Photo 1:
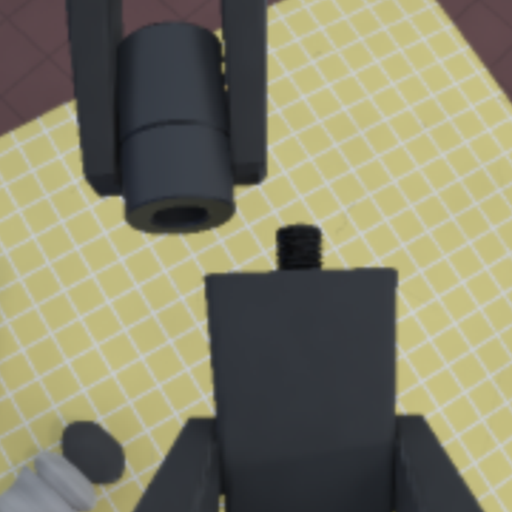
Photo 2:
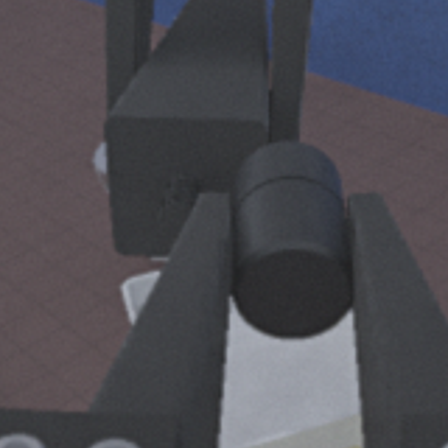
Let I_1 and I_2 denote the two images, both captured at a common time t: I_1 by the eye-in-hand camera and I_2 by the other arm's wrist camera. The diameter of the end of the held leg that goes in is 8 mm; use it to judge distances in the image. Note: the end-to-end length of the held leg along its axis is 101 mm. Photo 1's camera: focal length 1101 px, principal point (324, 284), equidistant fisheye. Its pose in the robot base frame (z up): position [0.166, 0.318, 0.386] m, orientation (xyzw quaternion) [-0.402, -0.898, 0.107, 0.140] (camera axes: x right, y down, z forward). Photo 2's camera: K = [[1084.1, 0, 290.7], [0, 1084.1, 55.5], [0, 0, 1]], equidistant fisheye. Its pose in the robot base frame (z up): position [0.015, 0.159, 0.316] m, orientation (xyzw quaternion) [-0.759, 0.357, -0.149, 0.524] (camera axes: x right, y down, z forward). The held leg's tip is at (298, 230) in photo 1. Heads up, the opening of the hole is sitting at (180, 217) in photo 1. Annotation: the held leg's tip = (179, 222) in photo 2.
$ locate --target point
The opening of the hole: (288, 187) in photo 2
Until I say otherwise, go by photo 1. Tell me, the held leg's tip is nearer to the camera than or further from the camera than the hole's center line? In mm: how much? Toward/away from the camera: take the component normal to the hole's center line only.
Further, 7.4 mm

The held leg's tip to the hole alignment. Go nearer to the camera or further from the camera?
Nearer

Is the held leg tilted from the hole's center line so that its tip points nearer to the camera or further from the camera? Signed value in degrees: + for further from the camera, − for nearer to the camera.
0

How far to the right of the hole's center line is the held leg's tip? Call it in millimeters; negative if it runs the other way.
+18.9

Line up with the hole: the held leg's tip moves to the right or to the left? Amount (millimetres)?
Left, 18.9 mm

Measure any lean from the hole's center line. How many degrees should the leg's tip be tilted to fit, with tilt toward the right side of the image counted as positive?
-4°

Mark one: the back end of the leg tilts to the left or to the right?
left
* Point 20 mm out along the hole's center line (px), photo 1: (189, 339)
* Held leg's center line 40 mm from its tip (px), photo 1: (307, 473)
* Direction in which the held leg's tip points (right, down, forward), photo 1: [-0.04, -0.96, 0.27]
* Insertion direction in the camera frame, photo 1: [-0.11, -0.96, 0.27]
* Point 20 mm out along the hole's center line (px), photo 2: (285, 133)
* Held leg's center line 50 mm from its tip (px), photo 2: (211, 100)
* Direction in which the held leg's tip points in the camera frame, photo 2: [-0.04, 0.39, -0.92]
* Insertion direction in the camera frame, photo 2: [0.03, 0.39, -0.92]
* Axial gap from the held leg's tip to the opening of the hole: 1.6 mm
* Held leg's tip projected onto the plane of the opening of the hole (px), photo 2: (179, 227)
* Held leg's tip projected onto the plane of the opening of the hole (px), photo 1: (297, 221)

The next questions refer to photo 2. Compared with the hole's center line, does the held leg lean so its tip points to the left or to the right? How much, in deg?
Left, 4°
